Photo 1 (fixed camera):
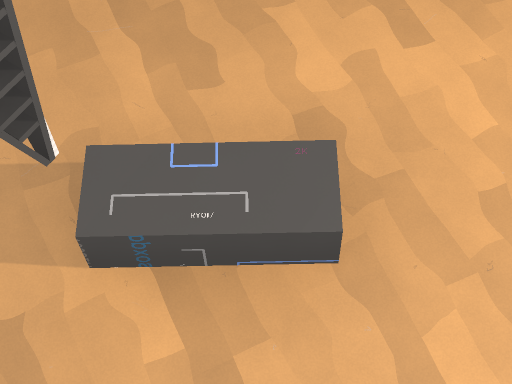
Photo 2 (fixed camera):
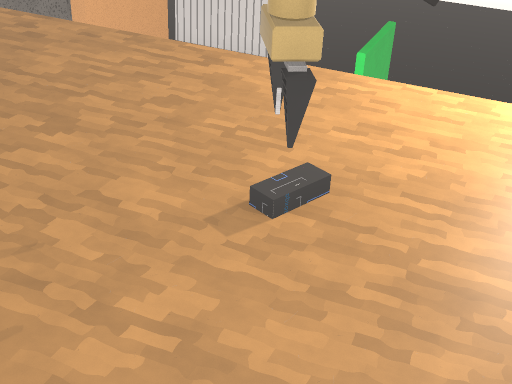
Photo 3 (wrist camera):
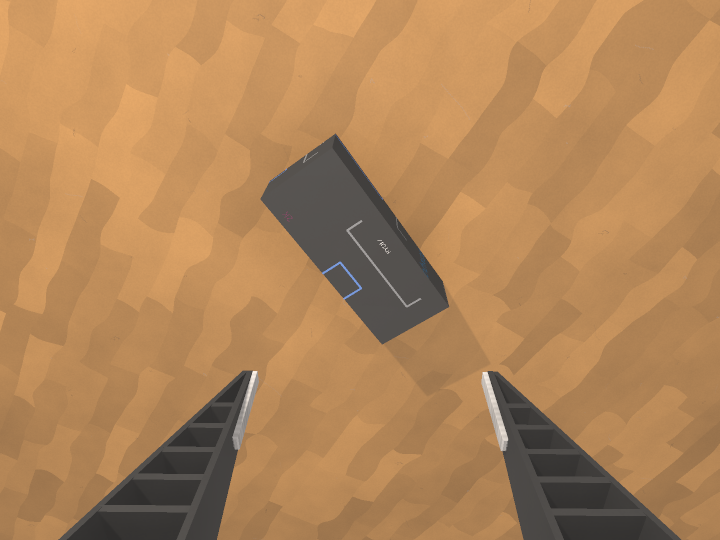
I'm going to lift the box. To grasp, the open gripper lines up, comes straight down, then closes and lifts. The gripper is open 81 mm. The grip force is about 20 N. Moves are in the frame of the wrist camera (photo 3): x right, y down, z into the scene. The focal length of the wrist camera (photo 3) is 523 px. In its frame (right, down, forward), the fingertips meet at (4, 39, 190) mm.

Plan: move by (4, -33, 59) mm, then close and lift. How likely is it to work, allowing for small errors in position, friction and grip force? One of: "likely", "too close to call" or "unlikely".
too close to call
